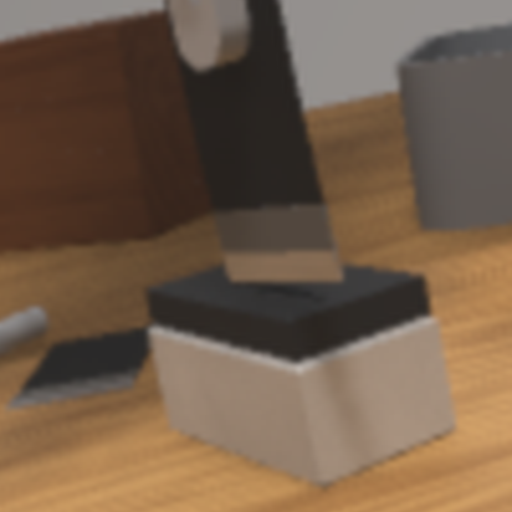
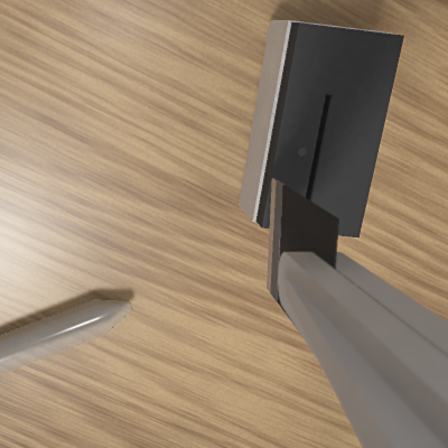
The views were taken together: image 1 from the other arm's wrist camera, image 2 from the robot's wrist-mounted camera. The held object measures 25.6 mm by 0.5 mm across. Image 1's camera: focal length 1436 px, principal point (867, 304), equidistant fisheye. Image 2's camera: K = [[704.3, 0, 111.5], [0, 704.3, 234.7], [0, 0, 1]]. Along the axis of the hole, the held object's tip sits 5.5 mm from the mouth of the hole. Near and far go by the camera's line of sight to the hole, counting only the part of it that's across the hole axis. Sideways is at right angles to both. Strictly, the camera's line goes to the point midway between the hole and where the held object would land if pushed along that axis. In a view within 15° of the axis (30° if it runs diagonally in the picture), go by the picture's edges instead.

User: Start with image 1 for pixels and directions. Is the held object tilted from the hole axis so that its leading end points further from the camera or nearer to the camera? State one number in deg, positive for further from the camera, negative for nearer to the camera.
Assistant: -2

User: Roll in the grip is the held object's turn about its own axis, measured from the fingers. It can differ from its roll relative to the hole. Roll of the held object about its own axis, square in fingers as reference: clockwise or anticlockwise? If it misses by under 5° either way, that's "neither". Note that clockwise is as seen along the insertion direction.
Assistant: neither

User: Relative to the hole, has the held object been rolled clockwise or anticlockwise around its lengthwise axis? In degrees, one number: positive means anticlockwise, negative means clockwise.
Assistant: 7

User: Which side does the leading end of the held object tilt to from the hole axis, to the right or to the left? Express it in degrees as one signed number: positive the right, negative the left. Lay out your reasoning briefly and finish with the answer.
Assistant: Leading end at (284, 280)
20 mm back along its center line: (248, 134)
If it were straight, that would be at (259, 132)
The difference has a component of 10.8 px to the left
At about 7.53 px/mm, that's 10.8 / 7.53 = 1.4 mm
Its back end leans asin(1.4 / 20) = 4° that way, so its leading end points to the right
So: 4

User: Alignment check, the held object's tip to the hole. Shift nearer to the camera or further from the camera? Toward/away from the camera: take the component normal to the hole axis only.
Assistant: further

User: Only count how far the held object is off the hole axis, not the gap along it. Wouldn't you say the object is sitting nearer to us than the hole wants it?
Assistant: Yes

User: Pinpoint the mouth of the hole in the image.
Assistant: (278, 289)

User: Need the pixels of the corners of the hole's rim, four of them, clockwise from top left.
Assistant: (233, 282), (239, 280), (328, 296), (321, 299)

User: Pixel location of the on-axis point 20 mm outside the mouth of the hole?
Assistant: (254, 155)

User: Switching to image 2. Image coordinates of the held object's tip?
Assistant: (270, 234)

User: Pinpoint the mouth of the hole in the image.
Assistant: (317, 153)

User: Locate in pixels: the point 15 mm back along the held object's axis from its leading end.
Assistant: (286, 249)

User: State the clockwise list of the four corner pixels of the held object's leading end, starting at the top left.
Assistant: (271, 180), (274, 180), (268, 285), (266, 285)

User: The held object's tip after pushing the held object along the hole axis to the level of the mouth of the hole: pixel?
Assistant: (264, 227)

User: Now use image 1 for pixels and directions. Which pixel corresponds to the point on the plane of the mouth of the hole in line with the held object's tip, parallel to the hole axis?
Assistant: (291, 320)
